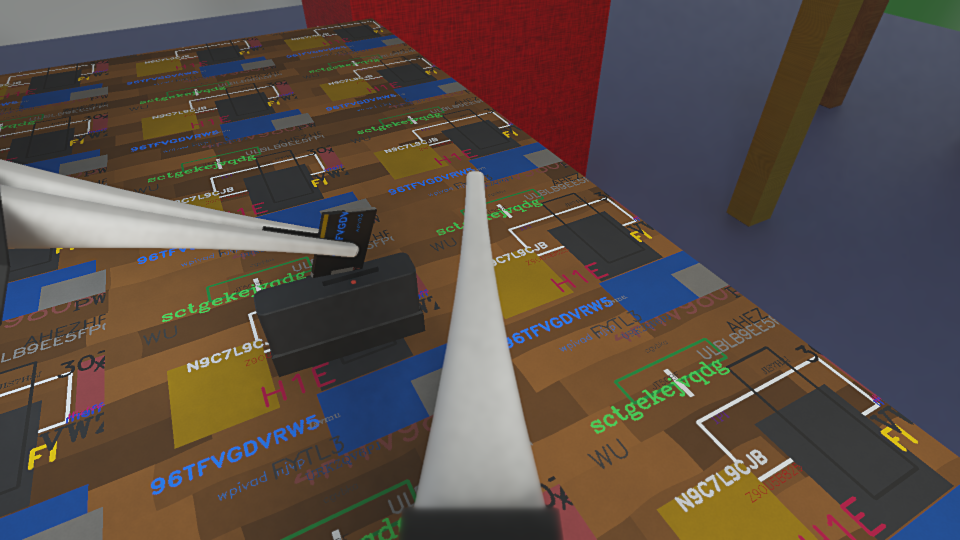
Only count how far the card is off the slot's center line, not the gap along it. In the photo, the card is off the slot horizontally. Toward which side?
The left side
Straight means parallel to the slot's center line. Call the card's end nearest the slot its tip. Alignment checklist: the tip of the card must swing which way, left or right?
right
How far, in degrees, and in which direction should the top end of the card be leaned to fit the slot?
19.4° to the left
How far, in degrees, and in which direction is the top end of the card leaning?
19.4° to the right
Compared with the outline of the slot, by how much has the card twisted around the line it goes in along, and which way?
Anticlockwise, 15.0°.
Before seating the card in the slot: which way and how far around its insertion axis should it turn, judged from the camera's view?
clockwise 15.0°
